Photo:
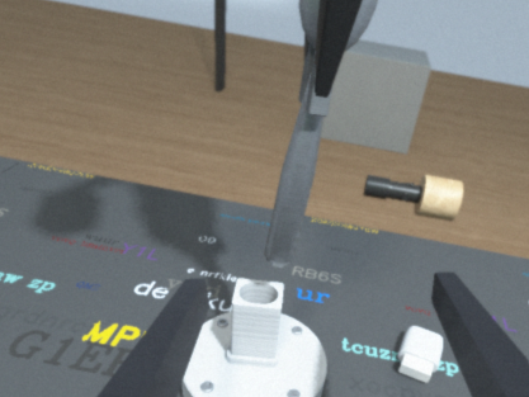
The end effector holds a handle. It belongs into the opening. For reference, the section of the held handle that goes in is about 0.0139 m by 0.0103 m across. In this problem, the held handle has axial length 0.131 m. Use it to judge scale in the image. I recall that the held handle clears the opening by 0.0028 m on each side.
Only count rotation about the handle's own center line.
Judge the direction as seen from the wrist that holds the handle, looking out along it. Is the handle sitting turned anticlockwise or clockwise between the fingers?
clockwise
